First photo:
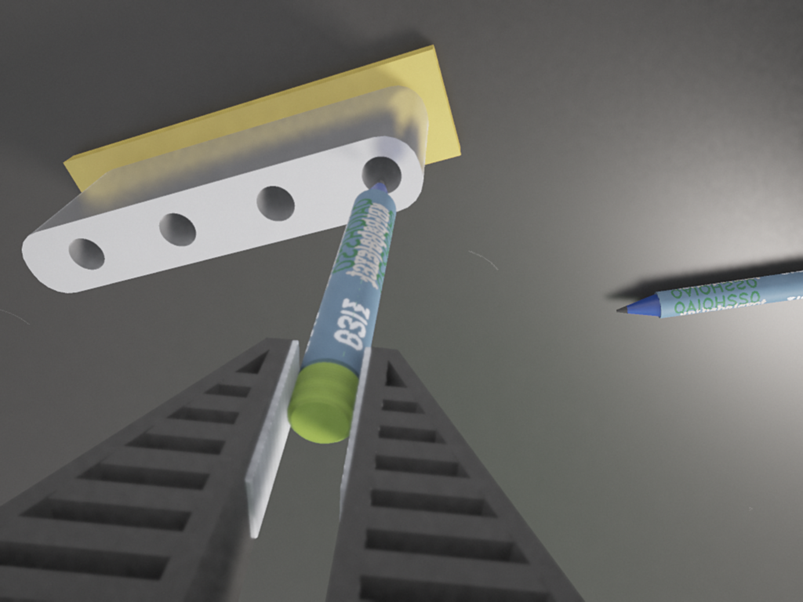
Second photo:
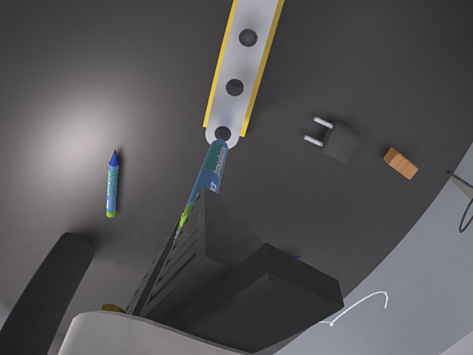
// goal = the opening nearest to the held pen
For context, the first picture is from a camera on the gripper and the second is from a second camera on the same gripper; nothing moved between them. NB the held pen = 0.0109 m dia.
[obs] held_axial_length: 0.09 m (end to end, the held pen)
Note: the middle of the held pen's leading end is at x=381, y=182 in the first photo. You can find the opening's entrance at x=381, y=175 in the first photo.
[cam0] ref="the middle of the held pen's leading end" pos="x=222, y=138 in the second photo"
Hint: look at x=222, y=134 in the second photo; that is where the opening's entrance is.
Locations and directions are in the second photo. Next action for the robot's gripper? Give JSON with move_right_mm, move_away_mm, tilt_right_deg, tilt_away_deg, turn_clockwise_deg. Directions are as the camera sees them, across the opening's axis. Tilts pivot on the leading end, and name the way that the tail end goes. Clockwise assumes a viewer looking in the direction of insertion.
{"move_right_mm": -0.4, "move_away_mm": -0.7, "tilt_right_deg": 1, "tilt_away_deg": 1, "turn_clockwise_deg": 0}
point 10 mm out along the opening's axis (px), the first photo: x=378, y=189
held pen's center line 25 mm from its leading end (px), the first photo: x=370, y=225
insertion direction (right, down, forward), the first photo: [0.07, -0.55, 0.83]
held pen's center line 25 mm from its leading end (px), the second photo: x=217, y=153
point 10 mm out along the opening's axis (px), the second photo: x=221, y=139
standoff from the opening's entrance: 6.1 mm
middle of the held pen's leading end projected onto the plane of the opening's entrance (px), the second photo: x=223, y=135
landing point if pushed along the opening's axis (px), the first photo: x=383, y=173

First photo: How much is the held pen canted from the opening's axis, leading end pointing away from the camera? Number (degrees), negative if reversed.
-1.5

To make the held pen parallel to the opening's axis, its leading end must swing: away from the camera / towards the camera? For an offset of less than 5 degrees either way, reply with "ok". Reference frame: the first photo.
ok
